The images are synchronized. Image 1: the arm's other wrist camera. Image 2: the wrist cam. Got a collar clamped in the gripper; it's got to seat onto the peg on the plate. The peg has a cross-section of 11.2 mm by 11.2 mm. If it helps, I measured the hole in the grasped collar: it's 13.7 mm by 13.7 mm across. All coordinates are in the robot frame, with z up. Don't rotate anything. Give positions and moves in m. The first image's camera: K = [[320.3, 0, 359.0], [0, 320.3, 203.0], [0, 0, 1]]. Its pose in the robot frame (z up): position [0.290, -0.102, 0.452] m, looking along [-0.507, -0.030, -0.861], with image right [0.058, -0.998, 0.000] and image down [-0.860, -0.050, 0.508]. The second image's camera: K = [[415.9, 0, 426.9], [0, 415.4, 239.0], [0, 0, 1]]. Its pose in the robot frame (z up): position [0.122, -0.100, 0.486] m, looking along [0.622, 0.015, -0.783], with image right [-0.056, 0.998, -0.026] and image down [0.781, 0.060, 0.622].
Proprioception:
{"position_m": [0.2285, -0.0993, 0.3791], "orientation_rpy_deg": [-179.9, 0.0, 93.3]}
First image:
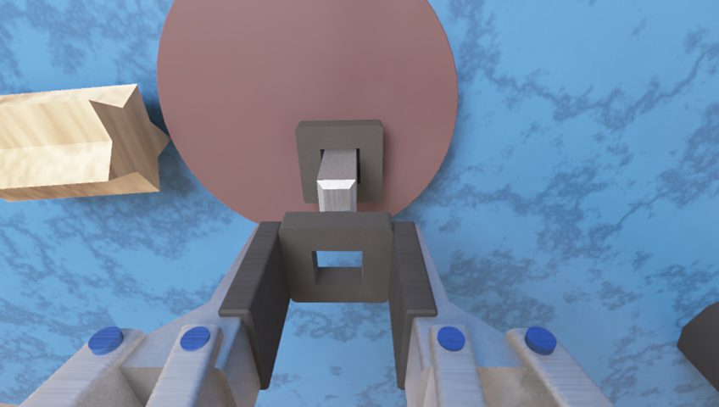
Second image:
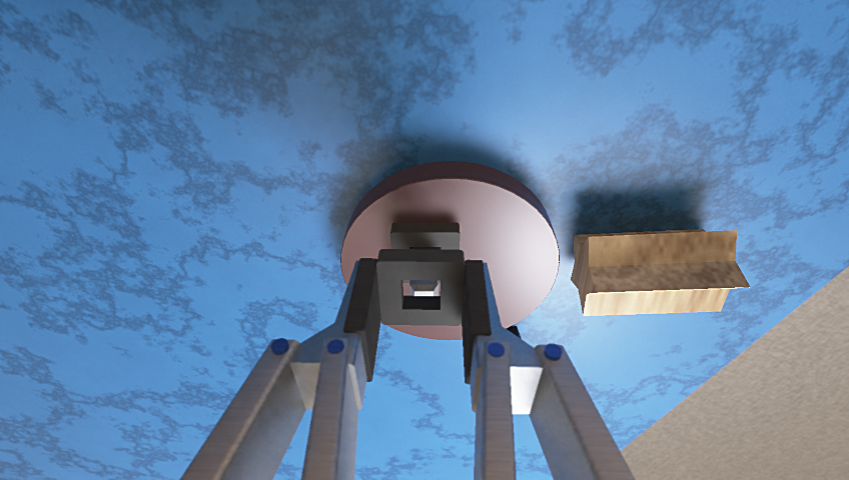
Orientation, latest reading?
[-179.9, 0.0, 93.3]

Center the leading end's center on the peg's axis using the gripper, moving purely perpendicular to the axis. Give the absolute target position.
[0.2428, -0.0979, 0.3791]
